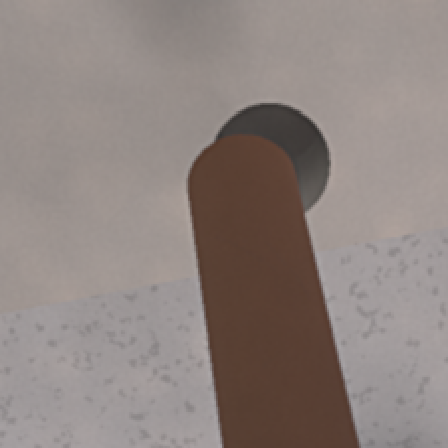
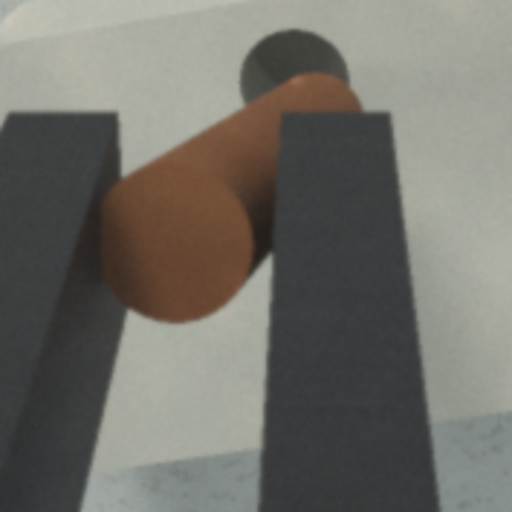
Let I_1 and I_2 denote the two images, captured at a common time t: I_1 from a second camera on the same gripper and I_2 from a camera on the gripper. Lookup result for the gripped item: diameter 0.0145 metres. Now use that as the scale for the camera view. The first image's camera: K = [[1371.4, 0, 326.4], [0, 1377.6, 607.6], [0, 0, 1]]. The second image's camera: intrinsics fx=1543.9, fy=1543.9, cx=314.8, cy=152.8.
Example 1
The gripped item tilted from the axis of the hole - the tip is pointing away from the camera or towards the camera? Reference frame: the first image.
towards
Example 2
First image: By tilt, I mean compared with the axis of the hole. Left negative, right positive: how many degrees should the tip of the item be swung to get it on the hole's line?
6.4°
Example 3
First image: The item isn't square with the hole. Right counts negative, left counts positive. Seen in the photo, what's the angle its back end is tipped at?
-6.4°
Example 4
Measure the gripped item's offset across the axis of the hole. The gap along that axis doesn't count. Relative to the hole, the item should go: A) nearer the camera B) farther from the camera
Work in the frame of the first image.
B
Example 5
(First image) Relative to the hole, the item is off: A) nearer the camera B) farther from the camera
A
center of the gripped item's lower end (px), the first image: (241,185)
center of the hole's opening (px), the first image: (270,165)
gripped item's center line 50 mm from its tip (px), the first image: (287,430)
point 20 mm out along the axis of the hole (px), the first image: (271,217)
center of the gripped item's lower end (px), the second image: (316,122)
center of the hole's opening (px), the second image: (294,83)
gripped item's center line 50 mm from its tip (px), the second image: (254,174)
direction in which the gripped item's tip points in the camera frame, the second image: [0.14, -0.14, 0.98]
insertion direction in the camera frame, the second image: [0.04, -0.32, 0.95]
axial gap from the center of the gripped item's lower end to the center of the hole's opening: 13.6 mm
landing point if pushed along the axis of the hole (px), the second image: (319,95)
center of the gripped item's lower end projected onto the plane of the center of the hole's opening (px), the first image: (242,151)
